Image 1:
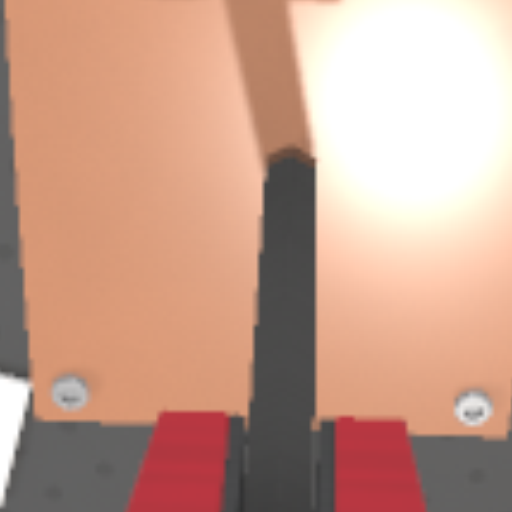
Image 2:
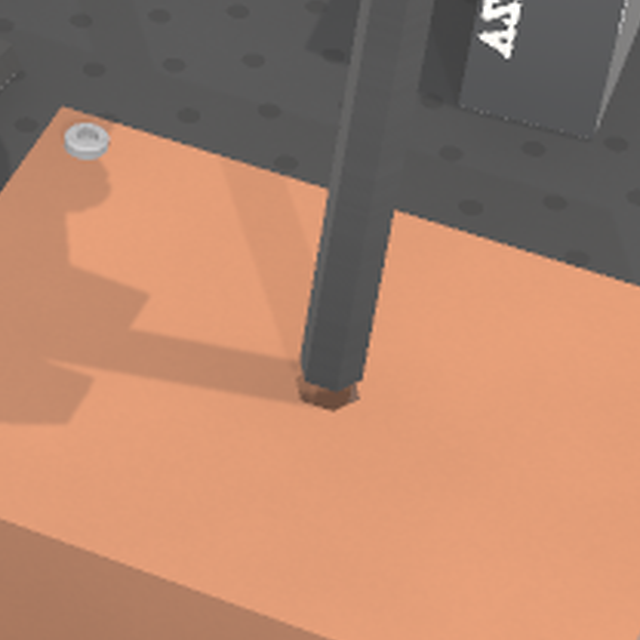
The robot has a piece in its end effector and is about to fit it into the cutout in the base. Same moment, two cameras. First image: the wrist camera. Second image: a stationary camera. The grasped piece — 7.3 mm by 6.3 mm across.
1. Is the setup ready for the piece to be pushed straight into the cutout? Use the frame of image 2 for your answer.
Yes. It's lined up and straight, so slide it straight in.
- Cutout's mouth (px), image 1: [290, 170]
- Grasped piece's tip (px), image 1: [290, 181]
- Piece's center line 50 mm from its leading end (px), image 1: [281, 424]
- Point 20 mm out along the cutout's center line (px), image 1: [286, 251]
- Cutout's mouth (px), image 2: [327, 388]
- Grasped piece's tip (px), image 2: [330, 369]
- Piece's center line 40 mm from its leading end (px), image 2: [382, 84]
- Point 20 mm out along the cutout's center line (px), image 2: [351, 253]
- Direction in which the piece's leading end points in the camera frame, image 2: [0.04, 0.71, 0.70]
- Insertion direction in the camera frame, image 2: [0.05, 0.71, 0.71]
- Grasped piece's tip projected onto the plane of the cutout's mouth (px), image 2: [327, 388]
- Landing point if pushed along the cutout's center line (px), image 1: [290, 170]
